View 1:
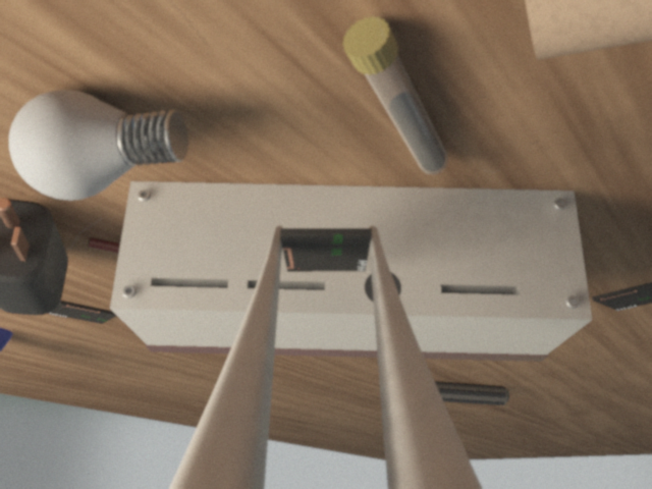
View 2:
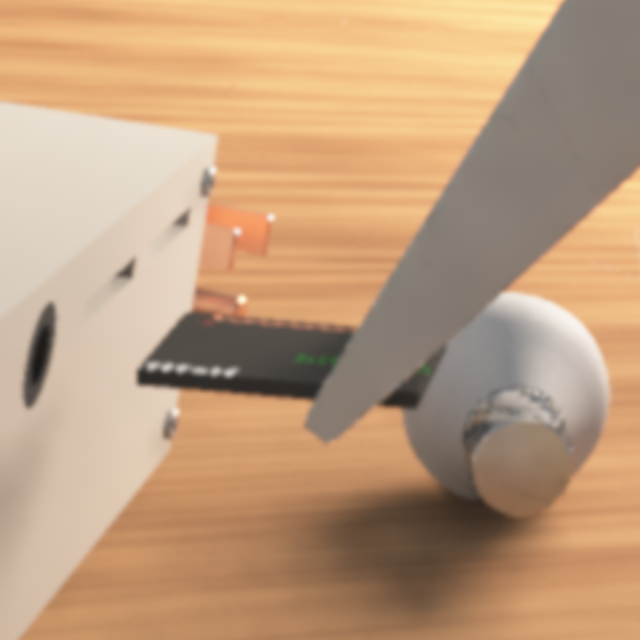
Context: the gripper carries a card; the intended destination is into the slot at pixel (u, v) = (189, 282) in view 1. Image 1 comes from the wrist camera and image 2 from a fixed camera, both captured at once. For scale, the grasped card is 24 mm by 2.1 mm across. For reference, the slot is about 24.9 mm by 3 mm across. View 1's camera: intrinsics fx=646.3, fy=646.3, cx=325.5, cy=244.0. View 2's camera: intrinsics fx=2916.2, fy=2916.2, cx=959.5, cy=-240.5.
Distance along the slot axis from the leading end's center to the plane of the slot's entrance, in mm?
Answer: 9.5 mm
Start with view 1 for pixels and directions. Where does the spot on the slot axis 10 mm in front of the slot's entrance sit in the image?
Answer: (183, 271)
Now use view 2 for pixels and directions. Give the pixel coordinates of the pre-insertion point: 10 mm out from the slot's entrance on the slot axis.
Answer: (243, 247)
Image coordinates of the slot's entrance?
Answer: (168, 235)
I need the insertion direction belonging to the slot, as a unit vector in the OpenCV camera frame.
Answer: [-0.99, -0.16, -0.05]
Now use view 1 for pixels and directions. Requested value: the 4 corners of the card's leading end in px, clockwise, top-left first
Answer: (287, 265), (365, 265), (365, 271), (287, 271)
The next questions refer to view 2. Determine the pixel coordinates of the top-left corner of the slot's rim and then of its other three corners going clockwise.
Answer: (147, 245), (191, 205), (187, 226), (144, 267)
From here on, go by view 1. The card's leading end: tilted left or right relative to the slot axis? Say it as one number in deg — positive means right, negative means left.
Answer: 1.2
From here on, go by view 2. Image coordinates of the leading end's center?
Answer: (160, 347)
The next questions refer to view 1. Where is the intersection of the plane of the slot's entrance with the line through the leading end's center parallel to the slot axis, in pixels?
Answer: (326, 279)
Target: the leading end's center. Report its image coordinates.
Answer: (326, 268)
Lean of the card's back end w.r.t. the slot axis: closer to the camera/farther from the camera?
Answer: closer
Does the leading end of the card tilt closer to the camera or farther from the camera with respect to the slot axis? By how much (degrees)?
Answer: 3.4° farther
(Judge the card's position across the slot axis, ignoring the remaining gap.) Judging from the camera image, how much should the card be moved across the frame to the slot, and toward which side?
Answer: 42.2 mm toward the left
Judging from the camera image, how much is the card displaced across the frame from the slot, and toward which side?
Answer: 42.2 mm toward the right
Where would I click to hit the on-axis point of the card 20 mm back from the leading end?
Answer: (326, 247)
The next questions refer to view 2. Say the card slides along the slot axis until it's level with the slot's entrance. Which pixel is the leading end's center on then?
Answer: (79, 335)
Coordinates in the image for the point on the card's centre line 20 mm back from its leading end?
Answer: (331, 362)
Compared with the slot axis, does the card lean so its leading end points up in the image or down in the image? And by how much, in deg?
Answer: 3.5° down
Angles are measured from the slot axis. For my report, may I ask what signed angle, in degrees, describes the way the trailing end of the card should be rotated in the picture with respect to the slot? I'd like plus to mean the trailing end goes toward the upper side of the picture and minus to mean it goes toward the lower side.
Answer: -3.5°
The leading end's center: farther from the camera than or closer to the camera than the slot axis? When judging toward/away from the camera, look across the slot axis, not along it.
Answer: closer
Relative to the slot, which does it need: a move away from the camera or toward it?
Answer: away
